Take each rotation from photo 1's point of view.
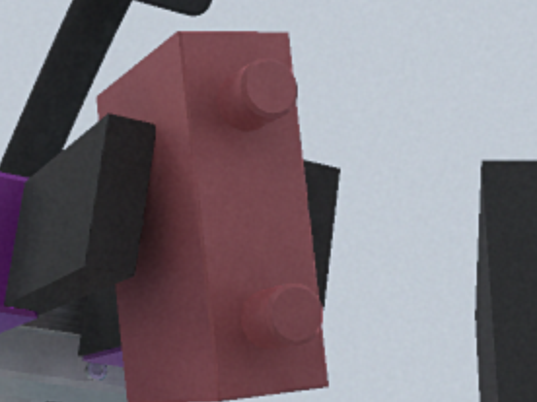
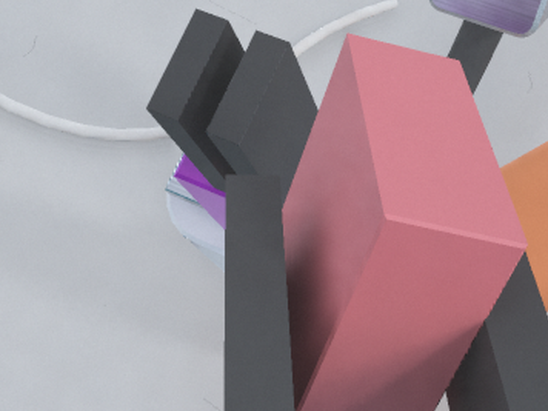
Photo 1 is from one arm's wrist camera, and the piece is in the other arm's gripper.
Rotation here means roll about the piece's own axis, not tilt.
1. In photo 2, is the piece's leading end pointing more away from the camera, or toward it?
Away

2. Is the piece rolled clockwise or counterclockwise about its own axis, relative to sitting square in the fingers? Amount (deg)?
15° counterclockwise
